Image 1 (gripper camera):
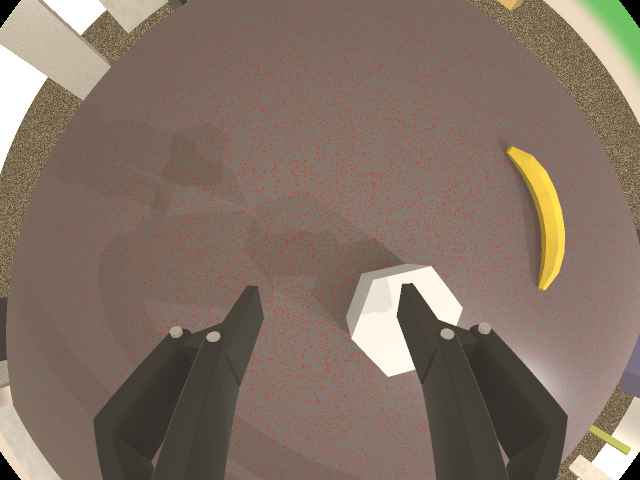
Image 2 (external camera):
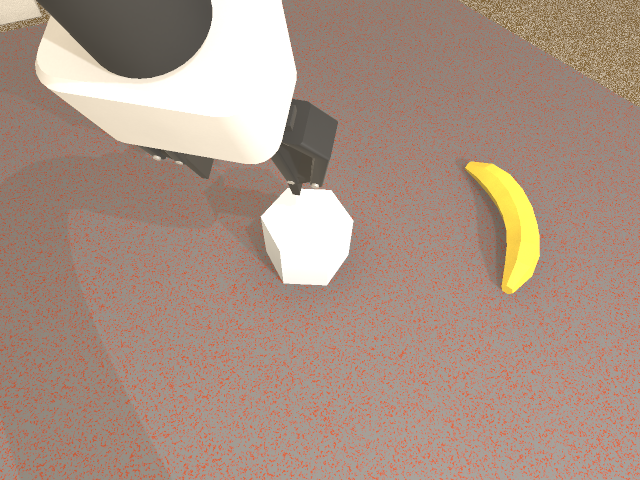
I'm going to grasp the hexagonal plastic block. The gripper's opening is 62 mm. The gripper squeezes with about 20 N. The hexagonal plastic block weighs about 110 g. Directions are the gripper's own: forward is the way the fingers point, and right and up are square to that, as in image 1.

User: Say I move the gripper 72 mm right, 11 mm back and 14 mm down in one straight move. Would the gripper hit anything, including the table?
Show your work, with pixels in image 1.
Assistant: Path of the gripper's tip: (330, 303) to (477, 329)
Height above the table: 62 mm to 66 mm
Nothing is in the way.
Answer: No

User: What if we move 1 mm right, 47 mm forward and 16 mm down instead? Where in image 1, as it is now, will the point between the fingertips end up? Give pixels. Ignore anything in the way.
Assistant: (331, 280)

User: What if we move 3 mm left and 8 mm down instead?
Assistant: (323, 317)

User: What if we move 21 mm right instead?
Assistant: (376, 302)

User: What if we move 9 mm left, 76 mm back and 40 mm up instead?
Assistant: (237, 430)

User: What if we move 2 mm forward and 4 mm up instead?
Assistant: (330, 293)

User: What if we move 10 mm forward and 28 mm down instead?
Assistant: (330, 334)

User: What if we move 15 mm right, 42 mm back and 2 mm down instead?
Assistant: (379, 384)
